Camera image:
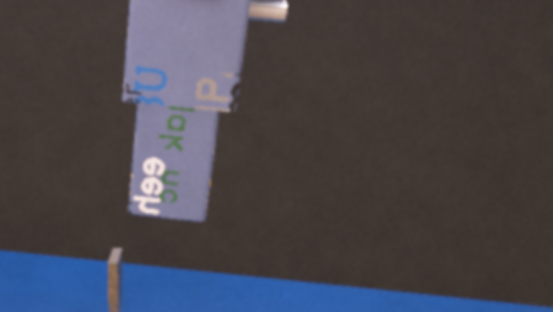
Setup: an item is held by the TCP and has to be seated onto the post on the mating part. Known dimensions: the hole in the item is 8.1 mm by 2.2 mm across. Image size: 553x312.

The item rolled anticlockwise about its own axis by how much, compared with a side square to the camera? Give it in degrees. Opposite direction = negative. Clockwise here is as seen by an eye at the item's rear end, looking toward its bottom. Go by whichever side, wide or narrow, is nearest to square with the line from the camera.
-1.2

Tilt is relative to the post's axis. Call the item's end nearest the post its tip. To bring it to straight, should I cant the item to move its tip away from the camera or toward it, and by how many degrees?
Tip toward the camera, 6.9°

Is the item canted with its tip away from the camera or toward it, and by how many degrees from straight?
Tip away from the camera, 6.9°

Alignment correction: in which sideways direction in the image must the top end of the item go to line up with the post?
Left

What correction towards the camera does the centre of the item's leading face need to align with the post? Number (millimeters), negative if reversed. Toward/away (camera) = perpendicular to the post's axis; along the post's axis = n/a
+1.0

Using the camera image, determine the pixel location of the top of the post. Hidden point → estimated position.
(115, 255)

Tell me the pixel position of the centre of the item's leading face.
(169, 196)

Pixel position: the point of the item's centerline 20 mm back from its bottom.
(181, 87)

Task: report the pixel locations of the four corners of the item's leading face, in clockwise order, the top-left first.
(138, 172), (208, 179), (205, 223), (127, 214)

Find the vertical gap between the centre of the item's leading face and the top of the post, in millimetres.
11.0

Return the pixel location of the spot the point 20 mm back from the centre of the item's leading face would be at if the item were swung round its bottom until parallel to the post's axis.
(171, 84)

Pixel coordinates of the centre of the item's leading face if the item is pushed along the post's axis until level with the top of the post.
(169, 253)

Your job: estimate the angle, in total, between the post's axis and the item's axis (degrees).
8.3
